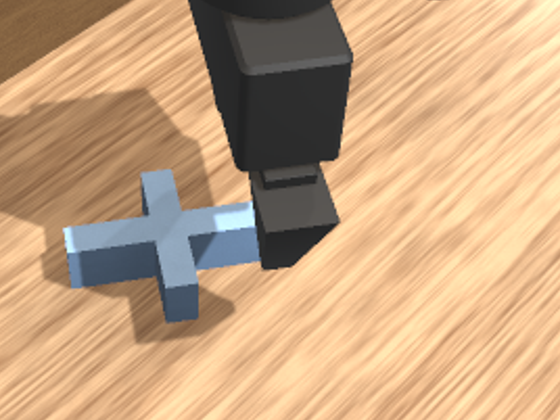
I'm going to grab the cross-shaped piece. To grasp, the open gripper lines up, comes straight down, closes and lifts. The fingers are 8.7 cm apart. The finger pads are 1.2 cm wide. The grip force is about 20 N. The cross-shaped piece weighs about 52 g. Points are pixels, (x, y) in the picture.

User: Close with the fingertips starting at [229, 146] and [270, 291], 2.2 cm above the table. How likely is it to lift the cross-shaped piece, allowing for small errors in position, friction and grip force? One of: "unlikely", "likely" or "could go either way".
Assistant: likely
